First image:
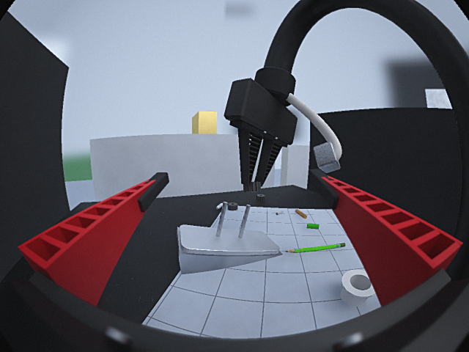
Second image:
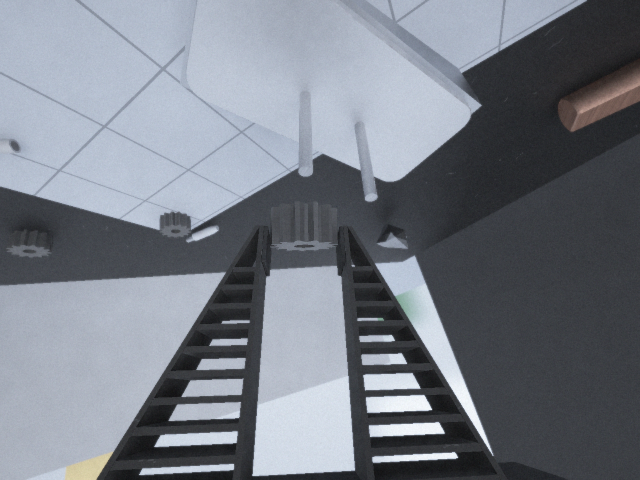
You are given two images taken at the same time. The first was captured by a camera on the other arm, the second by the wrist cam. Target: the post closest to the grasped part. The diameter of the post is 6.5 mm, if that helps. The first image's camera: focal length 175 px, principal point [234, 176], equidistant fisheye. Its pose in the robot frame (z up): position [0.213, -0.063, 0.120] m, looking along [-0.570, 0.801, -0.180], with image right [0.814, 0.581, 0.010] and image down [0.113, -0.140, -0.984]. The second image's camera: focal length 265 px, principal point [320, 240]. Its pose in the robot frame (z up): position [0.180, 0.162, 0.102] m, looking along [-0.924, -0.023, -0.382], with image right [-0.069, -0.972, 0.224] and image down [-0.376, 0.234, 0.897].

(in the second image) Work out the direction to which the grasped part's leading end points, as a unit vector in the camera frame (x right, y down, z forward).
[-0.02, -0.99, 0.17]

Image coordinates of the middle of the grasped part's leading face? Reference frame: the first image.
[252, 191]

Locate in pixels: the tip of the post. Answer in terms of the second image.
[305, 171]

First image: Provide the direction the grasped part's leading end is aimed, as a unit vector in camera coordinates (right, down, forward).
[0.04, 0.99, -0.12]

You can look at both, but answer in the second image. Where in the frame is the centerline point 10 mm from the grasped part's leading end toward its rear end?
[304, 235]

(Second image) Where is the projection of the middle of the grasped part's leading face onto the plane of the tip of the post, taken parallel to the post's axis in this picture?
[303, 171]

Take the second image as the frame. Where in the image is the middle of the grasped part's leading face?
[304, 211]

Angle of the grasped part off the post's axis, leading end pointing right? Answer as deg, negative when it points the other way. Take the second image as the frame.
0

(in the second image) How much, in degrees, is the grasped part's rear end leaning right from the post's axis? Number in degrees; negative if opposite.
0

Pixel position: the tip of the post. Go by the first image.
[248, 205]

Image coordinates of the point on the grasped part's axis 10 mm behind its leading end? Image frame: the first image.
[251, 185]

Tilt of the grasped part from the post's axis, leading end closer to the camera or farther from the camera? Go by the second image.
Closer

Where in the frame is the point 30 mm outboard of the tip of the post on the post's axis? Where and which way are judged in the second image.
[306, 227]

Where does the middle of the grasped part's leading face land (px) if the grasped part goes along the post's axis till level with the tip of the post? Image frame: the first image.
[248, 205]
